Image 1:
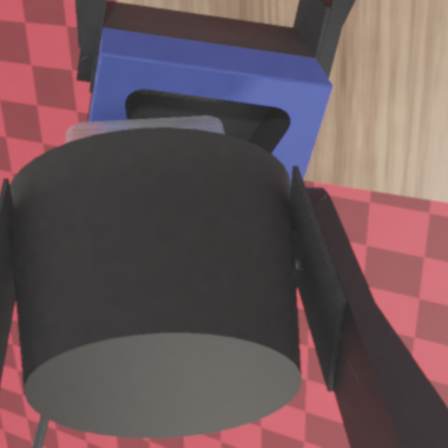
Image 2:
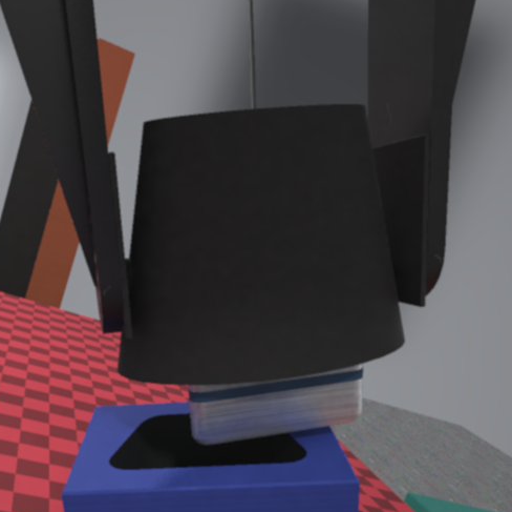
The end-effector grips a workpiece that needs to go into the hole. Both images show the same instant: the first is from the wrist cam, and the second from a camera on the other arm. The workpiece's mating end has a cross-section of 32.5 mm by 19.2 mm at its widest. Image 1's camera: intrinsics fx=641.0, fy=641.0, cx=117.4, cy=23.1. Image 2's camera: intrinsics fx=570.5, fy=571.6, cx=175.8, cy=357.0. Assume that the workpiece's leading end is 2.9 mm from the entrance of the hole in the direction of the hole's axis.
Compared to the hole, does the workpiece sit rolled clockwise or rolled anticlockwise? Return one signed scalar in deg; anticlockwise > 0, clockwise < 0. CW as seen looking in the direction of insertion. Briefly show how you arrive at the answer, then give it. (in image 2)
Across its tip, its midline runs from [189, 425] to [337, 402]
Matched to the hole, that would run from [188, 418] to [343, 409]
So it's rolled about 12° anticlockwise
Final answer: 12

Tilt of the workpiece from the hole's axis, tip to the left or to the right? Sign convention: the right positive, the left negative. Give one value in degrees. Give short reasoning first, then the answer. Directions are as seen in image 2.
Tip at [265, 413]
50 mm back along its center line: [256, 144]
If it were straight, that would be at [261, 143]
The difference has a component of 4.4 px to the left
At about 5.96 px/mm, that's 4.4 / 5.96 = 0.7 mm
Its back end leans asin(0.7 / 50) = 1° that way, so its tip points to the right
Final answer: 1

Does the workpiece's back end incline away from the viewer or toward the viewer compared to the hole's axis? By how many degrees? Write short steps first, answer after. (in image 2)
If it were straight, the workpiece would be seen about 65° from end-on
It's seen about 66° from end-on
Its back end leans 66 - 65 = 1° away from the viewer, so its tip points toward the viewer
Final answer: 1 deg away

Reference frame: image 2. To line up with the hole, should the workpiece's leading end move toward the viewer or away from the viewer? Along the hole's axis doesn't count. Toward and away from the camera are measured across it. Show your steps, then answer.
Image 2: tip at [265, 413], hole at [206, 437]
Image 1: tip at [145, 155], hole at [201, 143]
Let g be the gap along the axis, d the offset away from image 2's camera, and s the offset to the right in image 2
s ≈ 11.7 mm
In image 2 it looks 4.0 mm out along the axis: 0.89 g + 0.45 d - 0.03 s = 4.0
In image 1 it looks 0.4 mm out along the axis: 0.55 g + 0.76 d - 0.35 s = 0.4
Solving: g = 3.0 mm, d = 3.7 mm
Final answer: toward
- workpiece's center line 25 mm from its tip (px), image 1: [151, 236]
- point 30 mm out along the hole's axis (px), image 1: [220, 237]
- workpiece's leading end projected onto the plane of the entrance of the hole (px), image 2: [265, 427]
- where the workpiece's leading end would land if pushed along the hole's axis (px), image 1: [145, 148]

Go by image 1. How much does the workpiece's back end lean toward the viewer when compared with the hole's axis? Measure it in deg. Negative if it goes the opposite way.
-1

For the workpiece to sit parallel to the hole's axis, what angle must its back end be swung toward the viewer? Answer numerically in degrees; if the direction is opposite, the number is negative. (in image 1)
1
